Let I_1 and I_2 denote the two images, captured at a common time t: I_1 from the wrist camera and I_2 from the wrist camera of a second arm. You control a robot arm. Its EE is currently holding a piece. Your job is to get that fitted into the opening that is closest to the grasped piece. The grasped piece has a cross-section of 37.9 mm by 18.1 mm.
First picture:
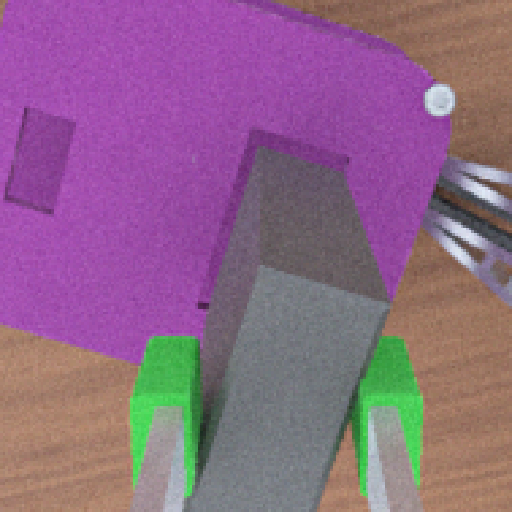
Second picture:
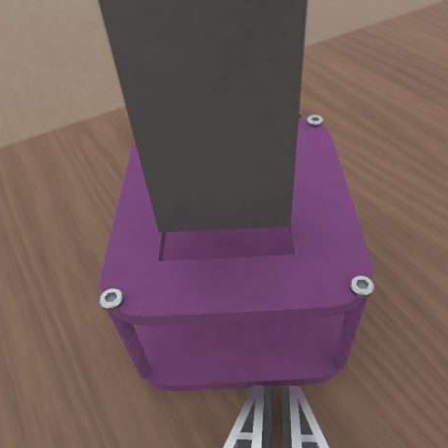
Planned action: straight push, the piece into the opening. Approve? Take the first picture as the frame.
Yes. It's lined up and straight, so push it straight in.
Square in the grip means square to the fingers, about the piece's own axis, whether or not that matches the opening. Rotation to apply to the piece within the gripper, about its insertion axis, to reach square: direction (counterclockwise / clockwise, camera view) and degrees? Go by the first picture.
counterclockwise, 17.7°
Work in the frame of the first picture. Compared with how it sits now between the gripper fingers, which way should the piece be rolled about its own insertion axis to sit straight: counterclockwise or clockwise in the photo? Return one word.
counterclockwise
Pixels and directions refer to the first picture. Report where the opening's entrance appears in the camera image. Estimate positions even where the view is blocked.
(271, 234)
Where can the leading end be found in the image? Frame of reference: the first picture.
(273, 244)
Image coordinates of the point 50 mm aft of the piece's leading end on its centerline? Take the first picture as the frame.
(277, 315)
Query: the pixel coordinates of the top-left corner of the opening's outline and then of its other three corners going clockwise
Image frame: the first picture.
(251, 125), (350, 157), (289, 335), (195, 307)
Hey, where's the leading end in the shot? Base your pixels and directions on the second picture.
(224, 210)
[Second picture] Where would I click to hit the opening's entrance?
(226, 231)
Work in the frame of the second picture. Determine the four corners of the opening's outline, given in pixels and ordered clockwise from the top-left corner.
(164, 211), (287, 205), (295, 254), (158, 261)
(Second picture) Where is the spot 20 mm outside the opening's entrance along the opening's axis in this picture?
(221, 184)
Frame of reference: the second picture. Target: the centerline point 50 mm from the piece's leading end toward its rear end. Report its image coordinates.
(210, 45)
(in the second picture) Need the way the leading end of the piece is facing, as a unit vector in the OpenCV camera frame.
[0.03, 0.68, 0.73]
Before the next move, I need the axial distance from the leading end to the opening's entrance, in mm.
9.7 mm
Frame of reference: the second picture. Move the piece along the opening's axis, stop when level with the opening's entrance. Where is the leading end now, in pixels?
(226, 232)
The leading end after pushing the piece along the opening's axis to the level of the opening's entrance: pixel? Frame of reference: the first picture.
(272, 233)
